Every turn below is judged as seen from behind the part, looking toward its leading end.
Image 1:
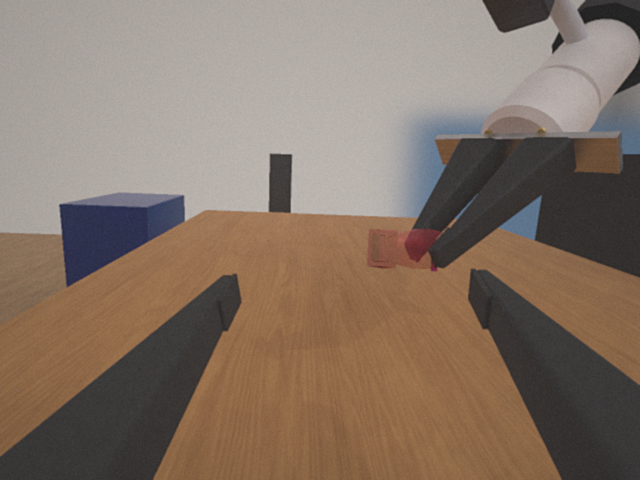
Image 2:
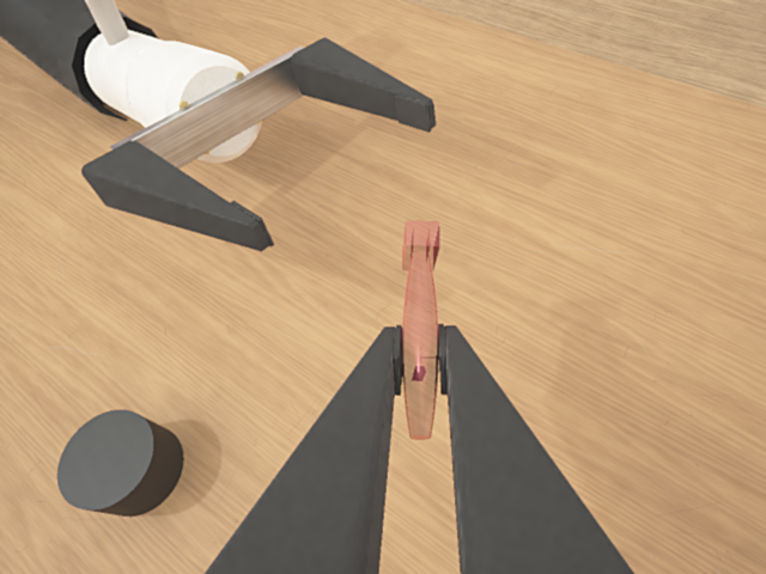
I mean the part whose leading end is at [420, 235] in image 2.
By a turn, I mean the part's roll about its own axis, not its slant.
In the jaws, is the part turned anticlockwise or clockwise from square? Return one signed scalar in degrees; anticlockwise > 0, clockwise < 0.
-7
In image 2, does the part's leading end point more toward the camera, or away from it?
Away
